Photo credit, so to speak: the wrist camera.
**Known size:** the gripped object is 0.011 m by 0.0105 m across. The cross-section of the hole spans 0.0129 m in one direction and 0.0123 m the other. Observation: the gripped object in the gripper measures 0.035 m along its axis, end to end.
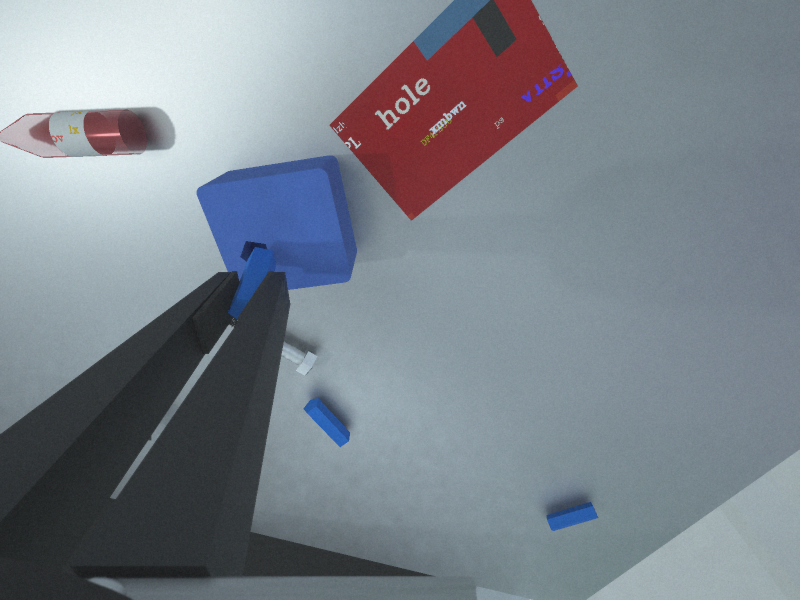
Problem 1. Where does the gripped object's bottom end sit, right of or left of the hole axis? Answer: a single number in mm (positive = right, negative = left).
4.9
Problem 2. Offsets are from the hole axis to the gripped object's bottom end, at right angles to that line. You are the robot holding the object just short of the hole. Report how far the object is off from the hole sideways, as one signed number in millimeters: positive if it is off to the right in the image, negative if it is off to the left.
+4.9 mm
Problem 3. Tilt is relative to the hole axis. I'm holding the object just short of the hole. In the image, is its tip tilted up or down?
Up
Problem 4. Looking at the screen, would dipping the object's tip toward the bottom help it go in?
Yes
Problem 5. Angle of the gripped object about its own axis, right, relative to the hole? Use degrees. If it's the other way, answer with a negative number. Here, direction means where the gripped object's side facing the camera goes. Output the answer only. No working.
8
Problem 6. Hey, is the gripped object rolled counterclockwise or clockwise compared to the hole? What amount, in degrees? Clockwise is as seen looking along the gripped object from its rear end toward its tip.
Clockwise, 8 deg
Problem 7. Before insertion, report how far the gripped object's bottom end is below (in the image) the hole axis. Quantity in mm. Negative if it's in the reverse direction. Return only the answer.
-0.9
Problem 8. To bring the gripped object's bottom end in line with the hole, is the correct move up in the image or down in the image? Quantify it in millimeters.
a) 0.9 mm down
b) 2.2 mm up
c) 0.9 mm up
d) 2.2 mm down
a
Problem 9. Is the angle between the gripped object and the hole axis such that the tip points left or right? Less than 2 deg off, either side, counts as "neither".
Left
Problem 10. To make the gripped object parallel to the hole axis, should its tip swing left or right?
Right
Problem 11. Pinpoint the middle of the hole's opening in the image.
(255, 254)
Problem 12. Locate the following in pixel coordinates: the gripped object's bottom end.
(262, 258)
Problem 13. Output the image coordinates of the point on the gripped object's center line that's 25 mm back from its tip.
(251, 294)
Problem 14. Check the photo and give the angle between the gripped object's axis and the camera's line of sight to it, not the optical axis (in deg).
32 deg
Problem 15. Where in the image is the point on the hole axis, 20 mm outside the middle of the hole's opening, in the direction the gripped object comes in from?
(238, 276)
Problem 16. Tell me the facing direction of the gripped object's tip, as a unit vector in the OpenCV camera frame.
[-0.13, -0.58, 0.80]
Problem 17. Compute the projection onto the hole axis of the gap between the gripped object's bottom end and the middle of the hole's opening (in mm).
6.3 mm
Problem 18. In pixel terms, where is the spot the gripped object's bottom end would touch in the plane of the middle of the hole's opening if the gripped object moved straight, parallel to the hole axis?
(267, 252)
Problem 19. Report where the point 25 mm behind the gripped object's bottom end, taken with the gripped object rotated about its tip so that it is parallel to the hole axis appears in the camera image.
(240, 288)
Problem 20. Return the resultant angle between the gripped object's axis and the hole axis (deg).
9 deg
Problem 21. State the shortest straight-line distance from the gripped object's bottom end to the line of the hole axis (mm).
4.9 mm
